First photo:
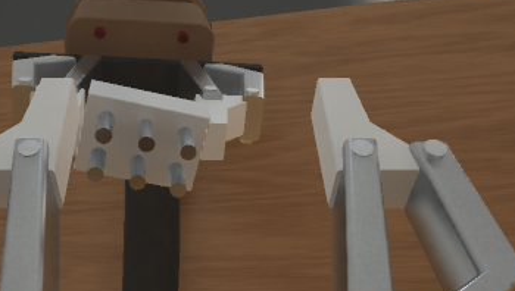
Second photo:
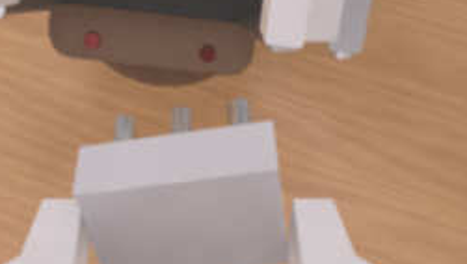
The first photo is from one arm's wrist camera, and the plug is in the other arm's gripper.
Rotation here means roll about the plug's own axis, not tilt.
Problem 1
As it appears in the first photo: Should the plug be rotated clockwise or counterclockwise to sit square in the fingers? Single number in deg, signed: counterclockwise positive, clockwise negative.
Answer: +10
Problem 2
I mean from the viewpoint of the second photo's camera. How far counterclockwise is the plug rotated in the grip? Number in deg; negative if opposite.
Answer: +10
